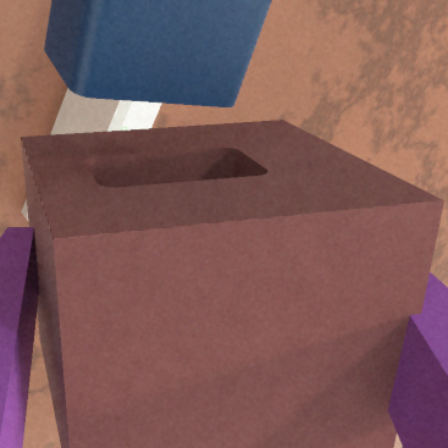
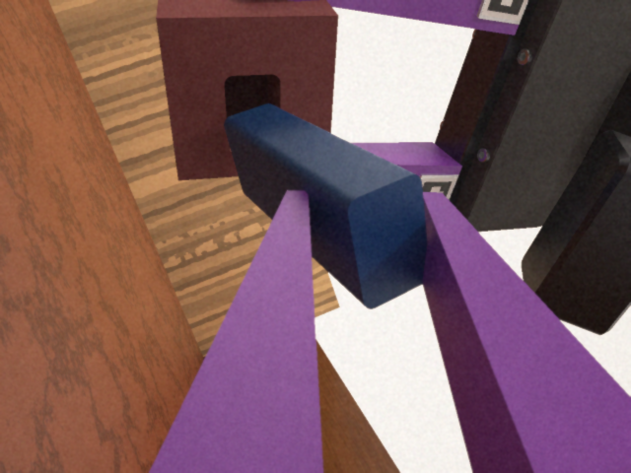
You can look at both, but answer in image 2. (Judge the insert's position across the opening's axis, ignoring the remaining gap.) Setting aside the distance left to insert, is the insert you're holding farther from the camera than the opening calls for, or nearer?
Farther
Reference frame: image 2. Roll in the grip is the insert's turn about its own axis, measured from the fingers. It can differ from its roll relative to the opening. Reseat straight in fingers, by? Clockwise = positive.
+14°
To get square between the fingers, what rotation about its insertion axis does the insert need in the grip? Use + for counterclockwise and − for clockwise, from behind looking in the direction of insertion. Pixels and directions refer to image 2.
-14°
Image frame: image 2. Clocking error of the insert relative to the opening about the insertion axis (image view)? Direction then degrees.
CCW 10 deg
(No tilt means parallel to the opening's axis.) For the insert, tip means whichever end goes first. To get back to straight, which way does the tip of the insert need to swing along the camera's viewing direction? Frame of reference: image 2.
Toward the camera
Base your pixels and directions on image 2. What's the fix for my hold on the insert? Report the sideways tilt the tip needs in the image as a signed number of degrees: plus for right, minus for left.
17°
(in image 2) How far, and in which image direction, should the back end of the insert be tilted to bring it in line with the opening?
17° to the left
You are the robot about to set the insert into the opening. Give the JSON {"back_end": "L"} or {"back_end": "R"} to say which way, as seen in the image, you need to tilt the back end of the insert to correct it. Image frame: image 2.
{"back_end": "L"}
